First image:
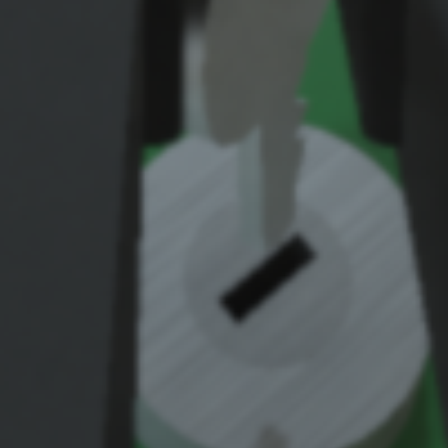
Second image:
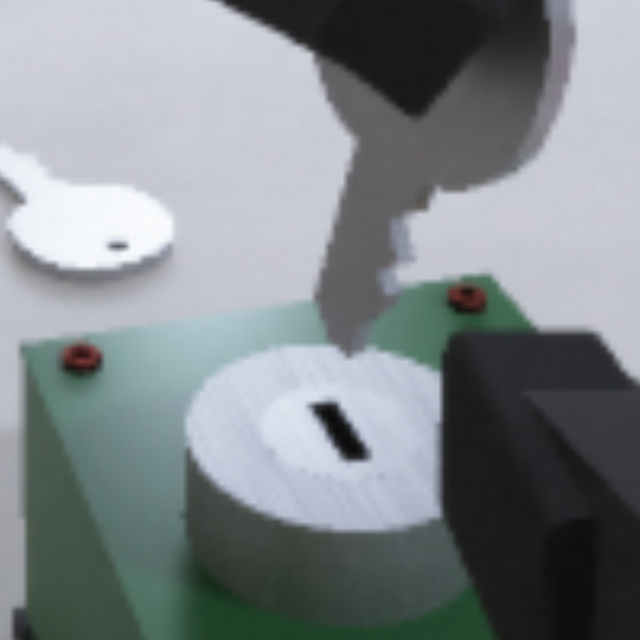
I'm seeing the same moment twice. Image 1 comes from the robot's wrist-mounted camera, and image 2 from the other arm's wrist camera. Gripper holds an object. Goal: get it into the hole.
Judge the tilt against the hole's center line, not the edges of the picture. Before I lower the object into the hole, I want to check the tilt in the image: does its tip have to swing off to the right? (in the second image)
Yes

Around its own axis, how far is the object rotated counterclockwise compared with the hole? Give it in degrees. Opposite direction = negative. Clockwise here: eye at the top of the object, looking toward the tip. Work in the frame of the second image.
+22

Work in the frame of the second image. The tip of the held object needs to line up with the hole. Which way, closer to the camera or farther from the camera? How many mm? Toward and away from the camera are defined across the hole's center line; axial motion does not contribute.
0.3 mm farther
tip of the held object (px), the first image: (276, 225)
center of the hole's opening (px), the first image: (268, 277)
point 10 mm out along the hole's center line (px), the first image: (273, 226)
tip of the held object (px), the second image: (346, 347)
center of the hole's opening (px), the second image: (339, 430)
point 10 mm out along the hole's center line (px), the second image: (344, 341)
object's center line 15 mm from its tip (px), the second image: (385, 208)
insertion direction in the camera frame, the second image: [0.01, 0.92, 0.40]
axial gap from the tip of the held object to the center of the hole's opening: 9.6 mm
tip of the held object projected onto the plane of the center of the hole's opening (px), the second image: (340, 433)
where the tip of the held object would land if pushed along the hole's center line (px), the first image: (271, 275)

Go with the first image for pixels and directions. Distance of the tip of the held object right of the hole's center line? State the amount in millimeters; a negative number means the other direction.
+0.2
